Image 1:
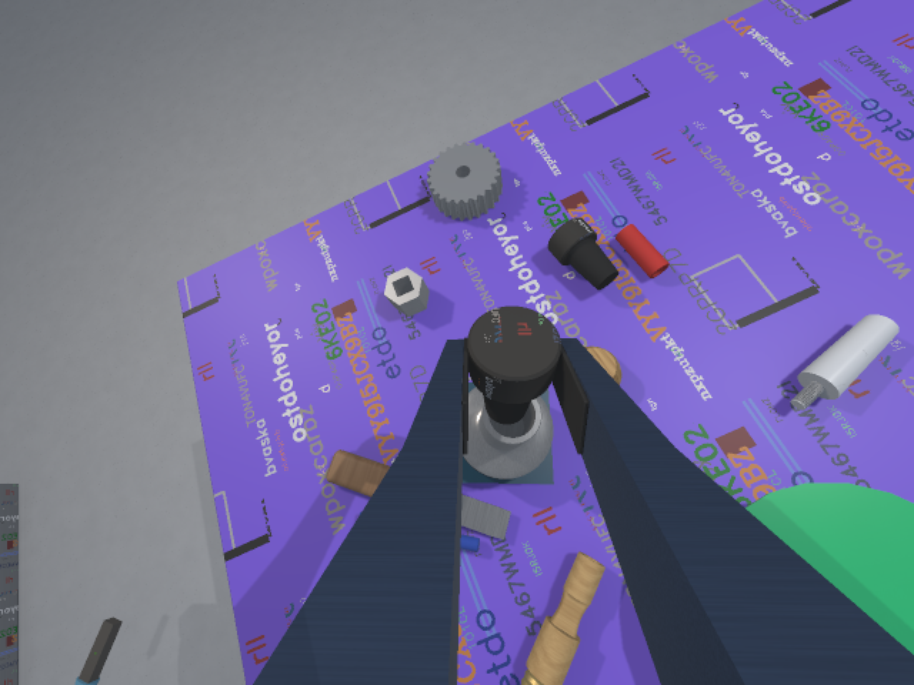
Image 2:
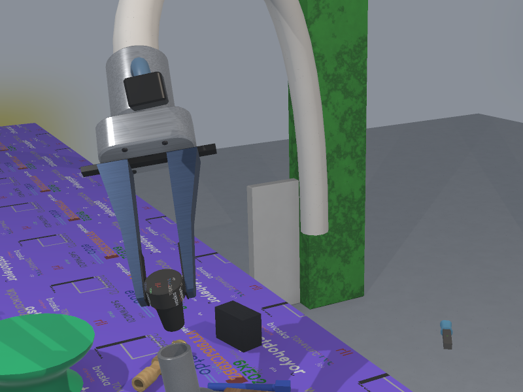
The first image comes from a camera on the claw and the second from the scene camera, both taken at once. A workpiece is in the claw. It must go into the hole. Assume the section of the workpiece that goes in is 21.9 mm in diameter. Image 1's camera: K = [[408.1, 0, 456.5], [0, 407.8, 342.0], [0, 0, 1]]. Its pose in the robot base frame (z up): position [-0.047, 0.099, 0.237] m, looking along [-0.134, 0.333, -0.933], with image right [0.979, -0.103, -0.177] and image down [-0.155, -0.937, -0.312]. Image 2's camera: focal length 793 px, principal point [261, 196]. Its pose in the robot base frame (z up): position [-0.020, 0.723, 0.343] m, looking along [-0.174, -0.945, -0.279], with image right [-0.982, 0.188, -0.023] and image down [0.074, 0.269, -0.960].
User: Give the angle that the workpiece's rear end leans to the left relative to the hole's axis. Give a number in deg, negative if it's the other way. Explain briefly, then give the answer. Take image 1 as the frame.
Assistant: Tip at [505, 405]
30 mm back along its center line: [510, 366]
If it were straight, that would be at [512, 390]
The difference has a component of 0.6 px to the left
At about 2.83 px/mm, that's 0.6 / 2.83 = 0.2 mm
Its rear end leans asin(0.2 / 30) = 0° that way
So: 0
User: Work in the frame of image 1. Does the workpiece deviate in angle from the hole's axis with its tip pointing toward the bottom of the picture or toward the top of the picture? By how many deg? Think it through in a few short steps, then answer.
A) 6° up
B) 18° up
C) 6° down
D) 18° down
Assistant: Tip at [505, 405]
30 mm back along its center line: [510, 366]
If it were straight, that would be at [512, 390]
The difference has a component of 25.0 px toward the top of the picture
At about 2.76 px/mm, that's 25.0 / 2.76 = 9.1 mm
Its rear end leans asin(9.1 / 30) = 18° that way, so its tip points toward the bottom of the picture
So: D
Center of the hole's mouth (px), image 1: [512, 413]
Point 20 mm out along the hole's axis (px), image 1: [516, 407]
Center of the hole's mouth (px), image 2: [173, 350]
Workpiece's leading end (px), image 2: [173, 324]
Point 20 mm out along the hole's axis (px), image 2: [169, 328]
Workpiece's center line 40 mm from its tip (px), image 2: [164, 287]
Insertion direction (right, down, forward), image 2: [0.17, 0.94, 0.28]
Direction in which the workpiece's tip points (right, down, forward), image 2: [0.13, 0.82, 0.56]
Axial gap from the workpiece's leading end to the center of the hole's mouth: 23.4 mm
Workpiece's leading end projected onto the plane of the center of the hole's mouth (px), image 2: [179, 349]
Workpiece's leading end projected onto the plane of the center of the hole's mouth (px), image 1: [502, 413]
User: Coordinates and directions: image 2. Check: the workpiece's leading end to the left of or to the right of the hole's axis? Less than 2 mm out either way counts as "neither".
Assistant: Right
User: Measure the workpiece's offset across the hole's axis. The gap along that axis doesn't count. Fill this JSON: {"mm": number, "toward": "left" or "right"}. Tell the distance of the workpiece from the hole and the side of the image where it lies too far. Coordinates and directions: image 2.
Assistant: {"mm": 4.7, "toward": "right"}
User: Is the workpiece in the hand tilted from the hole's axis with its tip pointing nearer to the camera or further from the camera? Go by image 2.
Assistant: Further
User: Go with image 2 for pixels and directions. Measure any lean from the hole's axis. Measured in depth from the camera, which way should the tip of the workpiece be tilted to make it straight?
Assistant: Toward the camera
